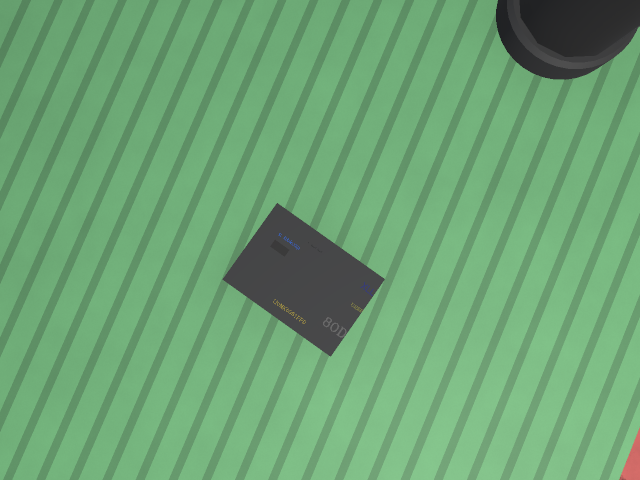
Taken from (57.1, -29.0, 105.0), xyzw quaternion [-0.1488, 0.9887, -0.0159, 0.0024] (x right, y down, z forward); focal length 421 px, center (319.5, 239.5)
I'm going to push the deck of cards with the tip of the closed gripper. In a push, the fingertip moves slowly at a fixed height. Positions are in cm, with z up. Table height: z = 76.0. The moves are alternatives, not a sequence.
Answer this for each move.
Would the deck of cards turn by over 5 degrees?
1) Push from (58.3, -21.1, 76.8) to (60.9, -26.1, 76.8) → Yes
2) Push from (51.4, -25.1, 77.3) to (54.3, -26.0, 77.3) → No
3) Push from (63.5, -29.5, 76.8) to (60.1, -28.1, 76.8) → No
